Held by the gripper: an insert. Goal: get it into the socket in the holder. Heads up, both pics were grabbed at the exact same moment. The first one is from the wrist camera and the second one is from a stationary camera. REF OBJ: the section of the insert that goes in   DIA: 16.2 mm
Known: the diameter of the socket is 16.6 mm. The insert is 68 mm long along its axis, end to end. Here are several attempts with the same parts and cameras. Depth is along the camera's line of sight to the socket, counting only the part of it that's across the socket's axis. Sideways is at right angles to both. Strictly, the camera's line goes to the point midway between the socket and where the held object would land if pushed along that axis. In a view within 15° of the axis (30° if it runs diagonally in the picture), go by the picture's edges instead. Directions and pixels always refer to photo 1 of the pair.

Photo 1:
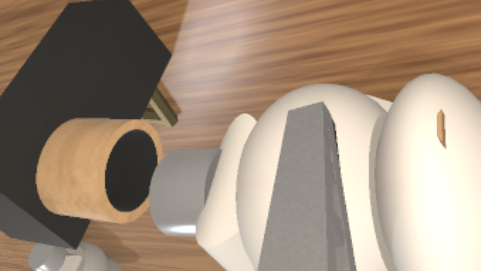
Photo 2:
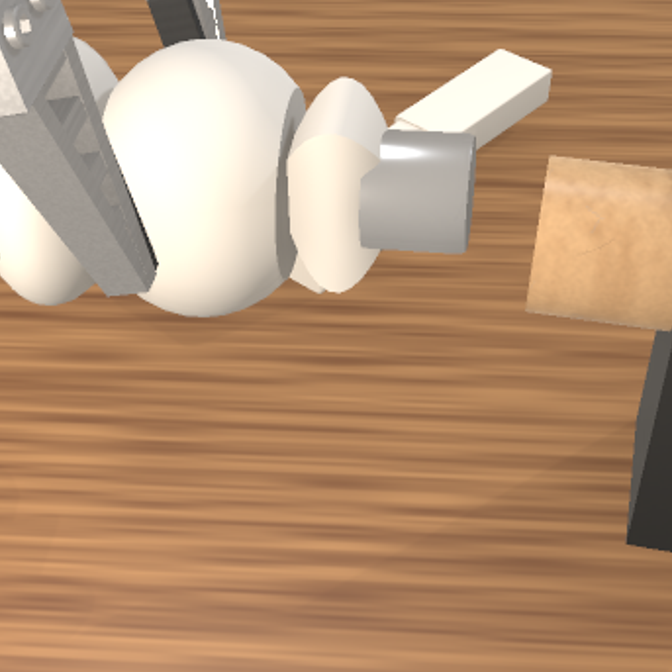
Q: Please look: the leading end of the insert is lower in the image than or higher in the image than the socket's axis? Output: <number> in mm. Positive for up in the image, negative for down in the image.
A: -4
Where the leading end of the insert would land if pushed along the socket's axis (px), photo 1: (139, 188)

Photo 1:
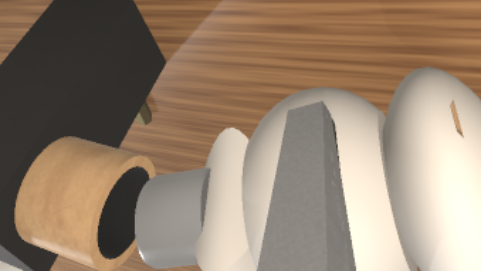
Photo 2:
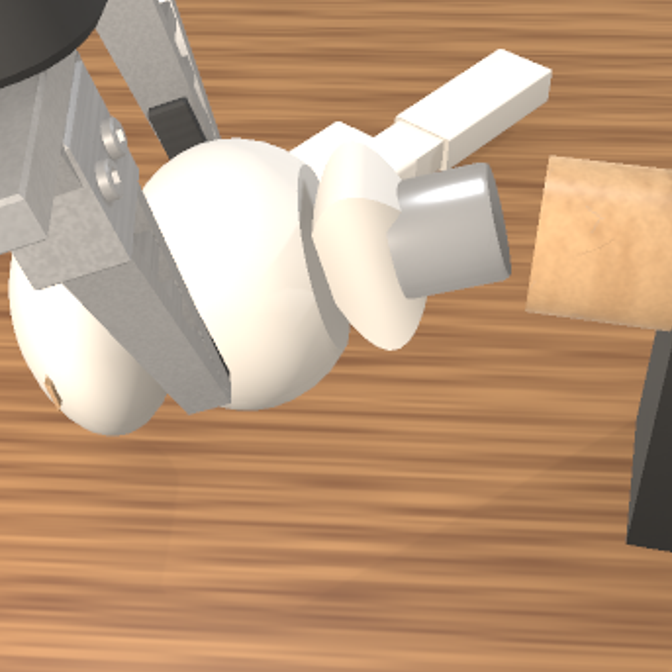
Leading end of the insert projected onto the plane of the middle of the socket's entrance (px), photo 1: (133, 213)

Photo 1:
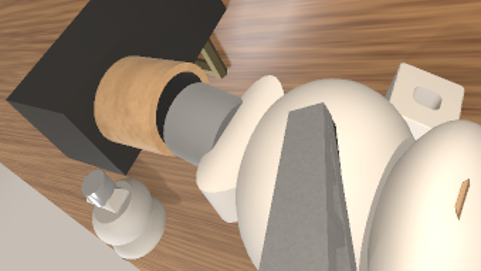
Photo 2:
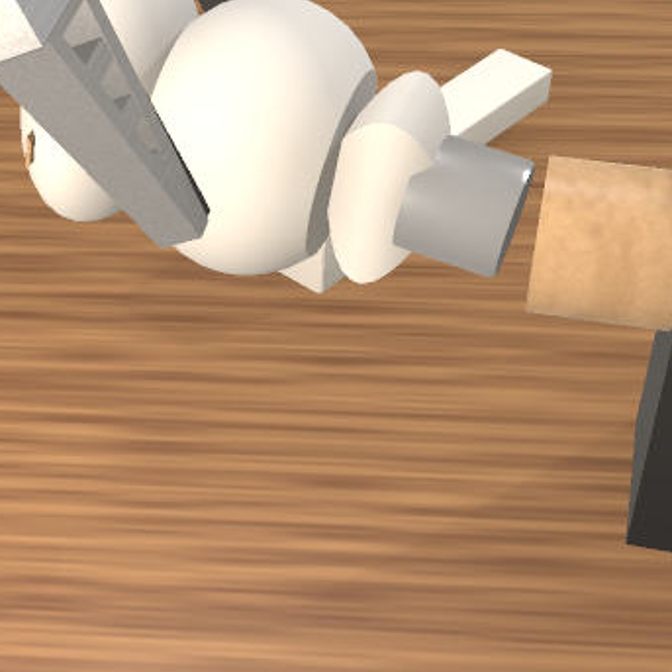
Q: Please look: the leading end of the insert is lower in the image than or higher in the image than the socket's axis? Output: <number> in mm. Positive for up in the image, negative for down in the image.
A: -1
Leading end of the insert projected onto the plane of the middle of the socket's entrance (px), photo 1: (178, 114)

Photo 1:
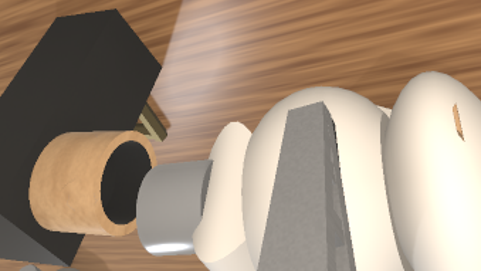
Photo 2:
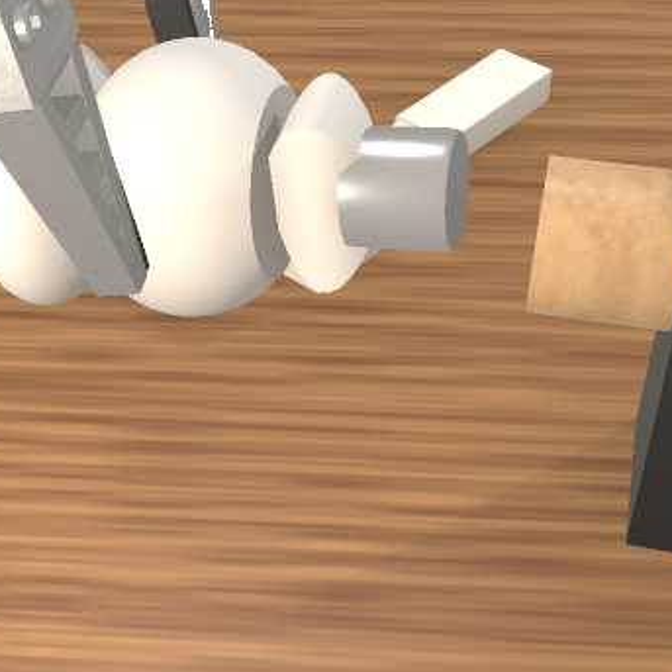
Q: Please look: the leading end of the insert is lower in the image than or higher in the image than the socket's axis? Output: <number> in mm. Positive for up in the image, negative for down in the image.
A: -5
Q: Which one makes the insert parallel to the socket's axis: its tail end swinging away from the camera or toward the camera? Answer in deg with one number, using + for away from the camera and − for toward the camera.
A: -7
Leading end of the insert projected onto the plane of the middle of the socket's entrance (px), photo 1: (115, 206)

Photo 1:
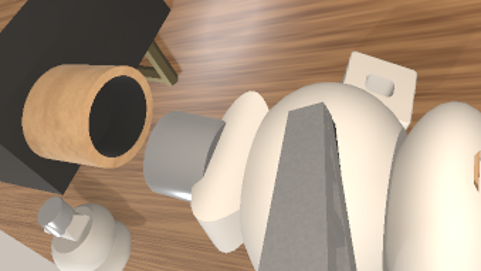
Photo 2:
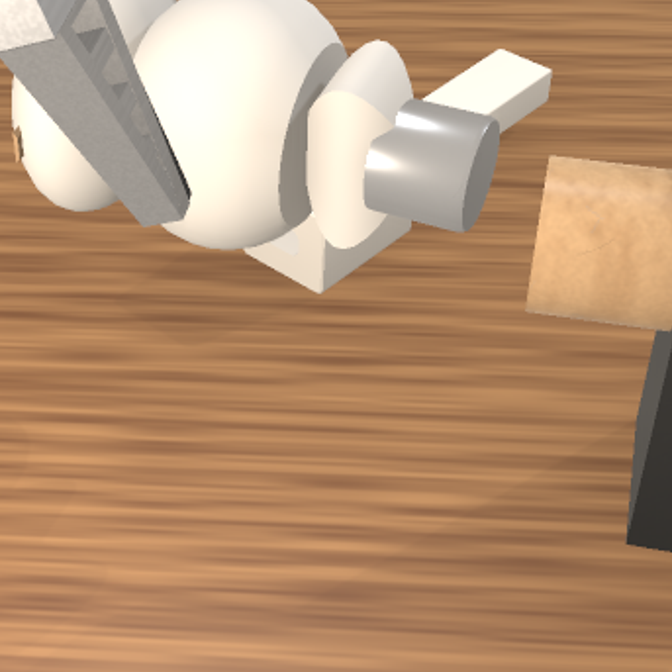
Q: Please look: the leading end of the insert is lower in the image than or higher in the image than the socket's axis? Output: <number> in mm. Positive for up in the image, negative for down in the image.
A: -6
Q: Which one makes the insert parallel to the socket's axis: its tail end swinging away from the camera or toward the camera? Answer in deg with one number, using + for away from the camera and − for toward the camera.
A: -10
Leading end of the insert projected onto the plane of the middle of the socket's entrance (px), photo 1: (135, 146)
